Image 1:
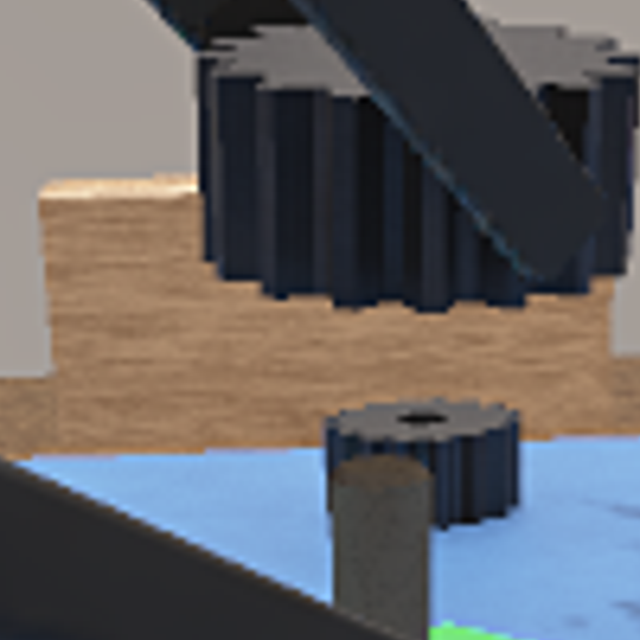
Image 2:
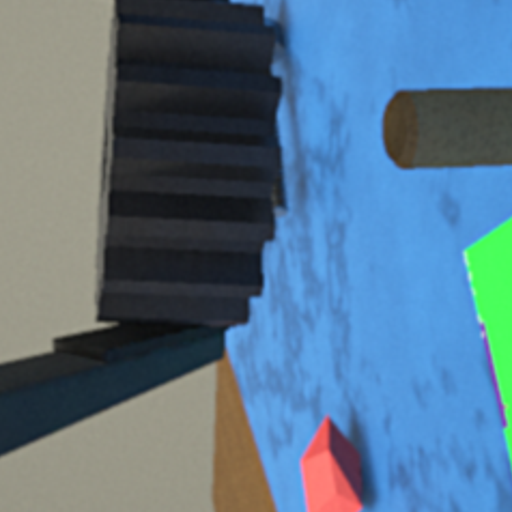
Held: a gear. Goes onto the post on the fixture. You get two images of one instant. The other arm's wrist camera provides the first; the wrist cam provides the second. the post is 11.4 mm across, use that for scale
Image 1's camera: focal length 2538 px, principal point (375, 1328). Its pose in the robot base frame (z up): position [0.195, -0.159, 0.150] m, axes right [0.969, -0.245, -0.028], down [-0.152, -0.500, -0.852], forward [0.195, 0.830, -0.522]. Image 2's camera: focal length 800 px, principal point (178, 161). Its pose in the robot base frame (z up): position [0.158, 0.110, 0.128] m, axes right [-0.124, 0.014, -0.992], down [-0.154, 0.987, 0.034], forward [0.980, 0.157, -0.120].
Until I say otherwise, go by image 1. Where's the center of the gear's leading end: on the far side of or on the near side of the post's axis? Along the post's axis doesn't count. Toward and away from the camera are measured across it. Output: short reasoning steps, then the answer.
Image 1: leading end at (416, 256), post at (379, 464)
Image 2: leading end at (242, 165), post at (393, 129)
Let g be the gap along the axis, d the offset away from image 1's camera, and s the offset to the right in image 1
s ≈ 4.6 mm
In image 1 it looks 21.4 mm out along the axis: 0.98 g + 0.22 d = 21.4
In image 2 it looks 4.5 mm across the axis (down is positive): 0.93 d - 0.37 s = 4.5
Solving: g = 20.3 mm, d = 6.7 mm
=> Far side
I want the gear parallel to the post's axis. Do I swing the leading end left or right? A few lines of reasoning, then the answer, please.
Leading end at (416, 256)
10 mm back along its center line: (417, 158)
If it were straight, that would be at (414, 156)
The difference has a component of 3.2 px right
At about 9.34 px/mm, that's 3.2 / 9.34 = 0.3 mm
Its rear end leans asin(0.3 / 10) = 2° that way, so its leading end points left
=> Right
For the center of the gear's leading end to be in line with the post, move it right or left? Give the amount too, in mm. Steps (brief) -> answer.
Leading end at (416, 256), post at (379, 464)
Gap along the axis ≈ 20.4 mm
Pushed straight on, it lands at (420, 450)
Its miss has a component of 40.9 px right
Scale that way ≈ 8.9 px/mm
Offset = 40.9 / 8.9 = 4.6 mm
=> 4.6 mm left
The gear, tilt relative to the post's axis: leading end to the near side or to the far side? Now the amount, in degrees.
5° to the far side
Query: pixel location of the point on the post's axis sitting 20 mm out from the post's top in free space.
(374, 272)
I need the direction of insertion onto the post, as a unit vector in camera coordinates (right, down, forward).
[0.03, 0.85, 0.52]
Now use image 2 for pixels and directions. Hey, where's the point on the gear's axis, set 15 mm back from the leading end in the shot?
(140, 159)
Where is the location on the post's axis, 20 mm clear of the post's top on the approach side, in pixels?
(254, 134)
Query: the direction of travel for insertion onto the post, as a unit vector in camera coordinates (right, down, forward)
[0.99, -0.03, 0.12]
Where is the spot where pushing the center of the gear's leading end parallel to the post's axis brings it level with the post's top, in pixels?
(376, 160)
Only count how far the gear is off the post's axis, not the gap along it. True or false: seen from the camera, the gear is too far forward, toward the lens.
False
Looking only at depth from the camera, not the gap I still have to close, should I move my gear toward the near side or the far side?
Toward the near side.
